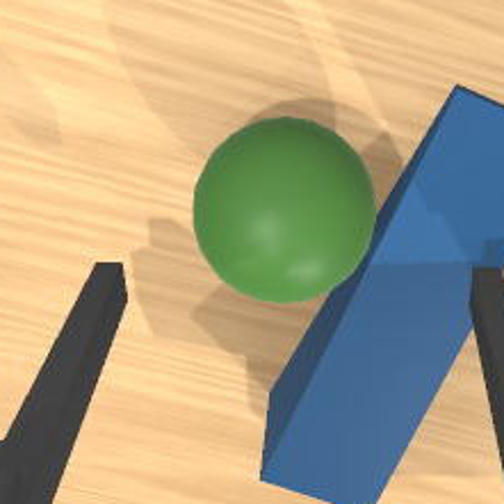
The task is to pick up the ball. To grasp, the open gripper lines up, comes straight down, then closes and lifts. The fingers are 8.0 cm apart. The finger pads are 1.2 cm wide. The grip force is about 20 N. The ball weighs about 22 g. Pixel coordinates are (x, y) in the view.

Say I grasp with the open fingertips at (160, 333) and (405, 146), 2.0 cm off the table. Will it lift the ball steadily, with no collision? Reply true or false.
true
